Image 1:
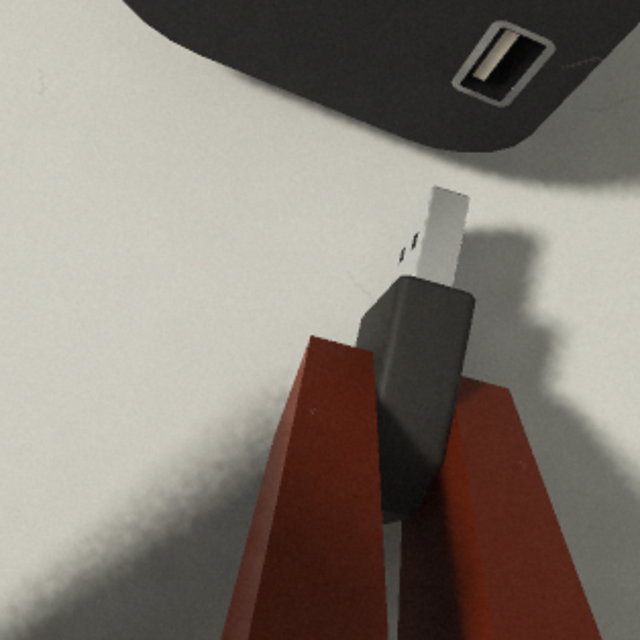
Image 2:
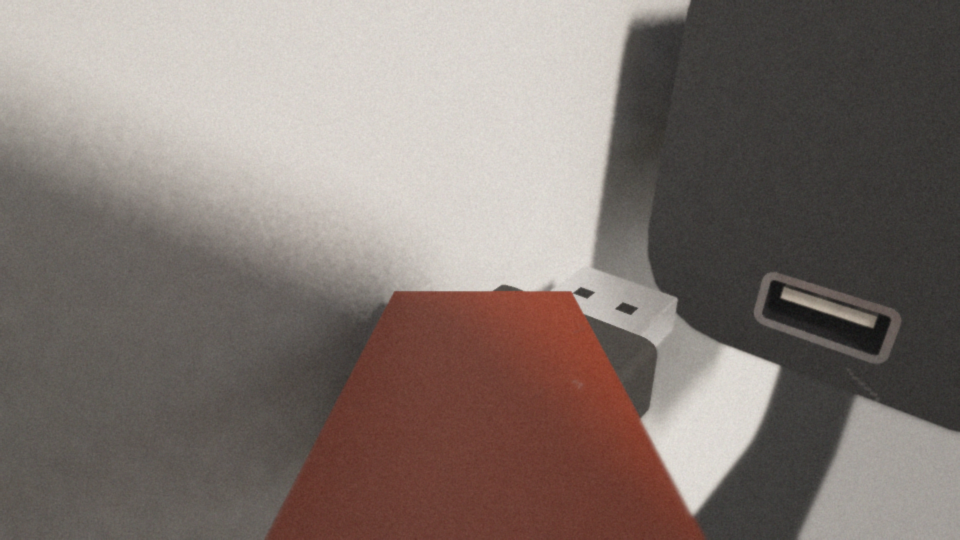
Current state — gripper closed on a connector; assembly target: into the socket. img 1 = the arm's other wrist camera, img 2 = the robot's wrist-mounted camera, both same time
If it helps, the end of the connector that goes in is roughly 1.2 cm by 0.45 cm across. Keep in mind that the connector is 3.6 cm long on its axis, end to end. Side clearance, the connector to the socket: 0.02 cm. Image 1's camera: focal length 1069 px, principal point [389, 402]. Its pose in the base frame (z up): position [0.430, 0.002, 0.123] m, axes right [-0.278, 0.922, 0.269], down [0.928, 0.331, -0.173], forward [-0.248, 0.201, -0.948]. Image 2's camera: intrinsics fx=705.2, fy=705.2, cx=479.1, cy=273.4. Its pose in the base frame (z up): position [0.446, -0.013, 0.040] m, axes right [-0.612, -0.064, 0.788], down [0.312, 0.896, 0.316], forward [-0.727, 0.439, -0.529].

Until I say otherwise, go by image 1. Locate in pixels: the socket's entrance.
[501, 66]

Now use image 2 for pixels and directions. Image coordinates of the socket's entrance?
[823, 316]

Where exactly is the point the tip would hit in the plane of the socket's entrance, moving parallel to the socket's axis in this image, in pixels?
[657, 274]

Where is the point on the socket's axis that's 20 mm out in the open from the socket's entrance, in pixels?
[764, 398]

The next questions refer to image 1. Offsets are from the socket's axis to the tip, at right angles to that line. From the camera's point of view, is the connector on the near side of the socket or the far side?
The far side.

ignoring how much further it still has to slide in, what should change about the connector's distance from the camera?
make it closer

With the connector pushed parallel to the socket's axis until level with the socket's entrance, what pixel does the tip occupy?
[454, 148]

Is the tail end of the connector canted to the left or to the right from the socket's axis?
right

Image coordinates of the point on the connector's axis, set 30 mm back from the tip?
[384, 458]

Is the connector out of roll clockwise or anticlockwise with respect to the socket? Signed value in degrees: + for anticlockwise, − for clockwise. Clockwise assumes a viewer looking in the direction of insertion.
1

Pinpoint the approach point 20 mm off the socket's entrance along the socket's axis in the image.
[449, 243]

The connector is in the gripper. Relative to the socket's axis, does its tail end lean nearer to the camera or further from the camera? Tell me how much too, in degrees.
further, 1°

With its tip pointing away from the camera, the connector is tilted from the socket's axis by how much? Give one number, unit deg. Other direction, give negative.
-1

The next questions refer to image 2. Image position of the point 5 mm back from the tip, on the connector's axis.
[606, 315]

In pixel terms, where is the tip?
[627, 296]

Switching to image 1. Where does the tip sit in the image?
[436, 208]

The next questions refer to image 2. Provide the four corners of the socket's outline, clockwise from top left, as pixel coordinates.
[771, 278], [892, 317], [878, 357], [760, 316]

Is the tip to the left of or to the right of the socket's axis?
left

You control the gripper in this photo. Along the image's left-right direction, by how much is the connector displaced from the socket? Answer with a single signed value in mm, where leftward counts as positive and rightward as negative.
+19.3 mm
